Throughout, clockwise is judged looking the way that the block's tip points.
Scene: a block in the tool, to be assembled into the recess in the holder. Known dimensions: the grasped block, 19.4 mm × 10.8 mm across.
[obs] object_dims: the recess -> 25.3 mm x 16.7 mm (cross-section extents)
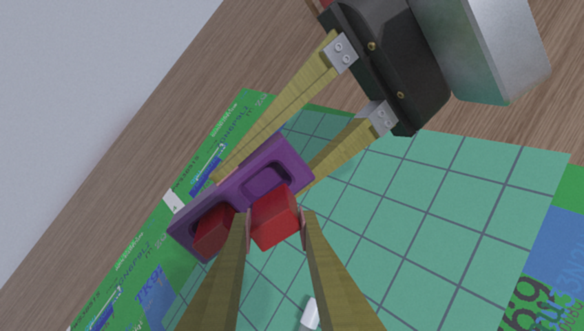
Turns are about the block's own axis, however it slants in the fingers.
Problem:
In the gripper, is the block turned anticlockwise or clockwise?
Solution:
Anticlockwise
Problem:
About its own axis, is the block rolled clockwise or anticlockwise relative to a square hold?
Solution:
Anticlockwise
